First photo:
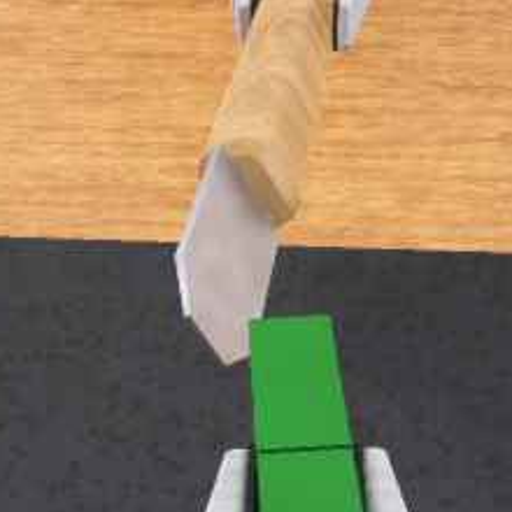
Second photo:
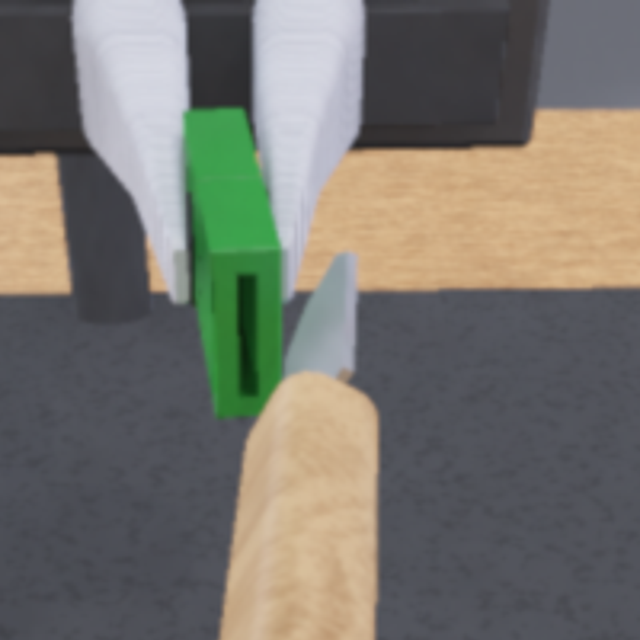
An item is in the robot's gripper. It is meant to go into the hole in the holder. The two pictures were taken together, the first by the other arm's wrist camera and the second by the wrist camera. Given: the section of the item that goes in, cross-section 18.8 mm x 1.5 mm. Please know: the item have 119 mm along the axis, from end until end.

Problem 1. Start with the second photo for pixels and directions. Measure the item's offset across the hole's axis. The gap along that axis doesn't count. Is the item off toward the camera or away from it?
toward

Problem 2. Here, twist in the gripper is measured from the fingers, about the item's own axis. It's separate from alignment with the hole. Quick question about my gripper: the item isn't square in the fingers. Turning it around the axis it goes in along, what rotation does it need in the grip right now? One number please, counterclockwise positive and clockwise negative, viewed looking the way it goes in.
27.7°

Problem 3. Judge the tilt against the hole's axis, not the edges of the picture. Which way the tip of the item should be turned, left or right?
It should be turned to the left.

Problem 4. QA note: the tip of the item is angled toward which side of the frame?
Right

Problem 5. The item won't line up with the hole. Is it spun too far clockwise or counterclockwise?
It's spun 27.5° too far clockwise.

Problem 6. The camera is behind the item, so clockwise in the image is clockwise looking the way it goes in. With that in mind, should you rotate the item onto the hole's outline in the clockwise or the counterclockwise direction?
Rotate it in the counterclockwise direction.

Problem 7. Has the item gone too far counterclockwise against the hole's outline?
No

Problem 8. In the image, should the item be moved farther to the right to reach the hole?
No

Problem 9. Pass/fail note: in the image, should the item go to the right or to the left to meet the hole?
To the left

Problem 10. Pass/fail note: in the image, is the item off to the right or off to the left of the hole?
Off to the right
